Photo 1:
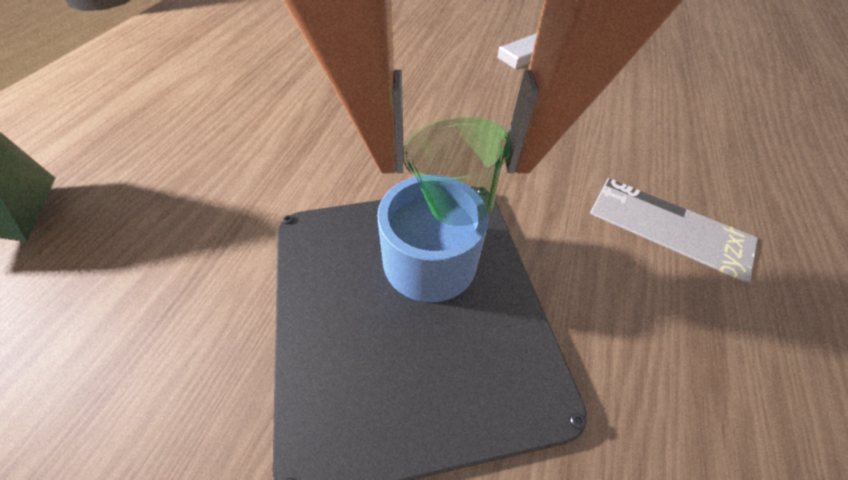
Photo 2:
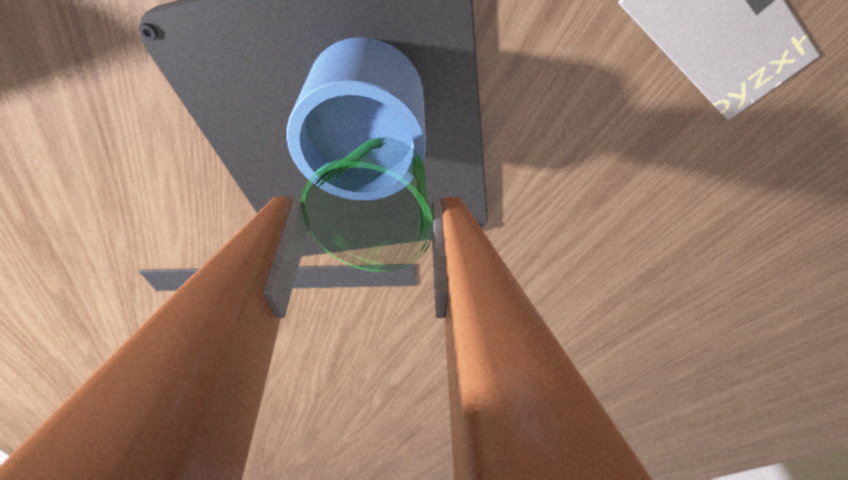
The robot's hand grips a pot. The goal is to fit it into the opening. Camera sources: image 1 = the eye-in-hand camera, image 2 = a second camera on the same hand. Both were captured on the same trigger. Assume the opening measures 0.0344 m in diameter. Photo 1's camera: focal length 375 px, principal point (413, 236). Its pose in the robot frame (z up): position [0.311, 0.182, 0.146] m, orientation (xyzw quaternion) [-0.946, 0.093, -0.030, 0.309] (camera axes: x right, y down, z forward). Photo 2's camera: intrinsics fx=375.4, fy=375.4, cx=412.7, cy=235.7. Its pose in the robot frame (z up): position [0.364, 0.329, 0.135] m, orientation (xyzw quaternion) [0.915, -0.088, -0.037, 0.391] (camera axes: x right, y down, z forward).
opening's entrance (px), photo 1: (432, 213)
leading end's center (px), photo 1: (461, 203)
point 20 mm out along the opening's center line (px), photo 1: (435, 175)
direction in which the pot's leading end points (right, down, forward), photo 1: [0.18, 0.67, 0.72]
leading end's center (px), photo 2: (388, 172)
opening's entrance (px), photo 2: (357, 149)
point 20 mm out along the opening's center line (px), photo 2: (349, 190)
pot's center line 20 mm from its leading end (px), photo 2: (370, 212)
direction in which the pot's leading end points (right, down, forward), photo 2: [0.17, -0.63, 0.76]
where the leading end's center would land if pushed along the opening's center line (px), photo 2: (389, 156)
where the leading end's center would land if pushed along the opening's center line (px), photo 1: (459, 218)

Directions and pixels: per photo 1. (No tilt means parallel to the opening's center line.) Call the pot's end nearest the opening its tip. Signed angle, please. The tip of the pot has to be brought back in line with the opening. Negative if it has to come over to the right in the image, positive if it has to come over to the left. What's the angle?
10.9°

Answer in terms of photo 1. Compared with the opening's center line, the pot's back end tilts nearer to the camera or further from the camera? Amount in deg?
further, 5.4°

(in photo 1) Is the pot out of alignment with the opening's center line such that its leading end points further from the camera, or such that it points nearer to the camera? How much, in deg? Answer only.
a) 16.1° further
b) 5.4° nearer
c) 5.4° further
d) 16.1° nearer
b

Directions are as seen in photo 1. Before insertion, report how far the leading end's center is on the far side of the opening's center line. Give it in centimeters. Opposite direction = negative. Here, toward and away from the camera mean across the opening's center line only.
-0.12

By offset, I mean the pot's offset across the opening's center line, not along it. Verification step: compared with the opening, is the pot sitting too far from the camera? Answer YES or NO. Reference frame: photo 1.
NO

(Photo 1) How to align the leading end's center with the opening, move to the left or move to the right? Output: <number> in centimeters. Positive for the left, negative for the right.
1.01

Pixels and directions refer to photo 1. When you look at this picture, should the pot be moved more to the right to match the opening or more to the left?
left
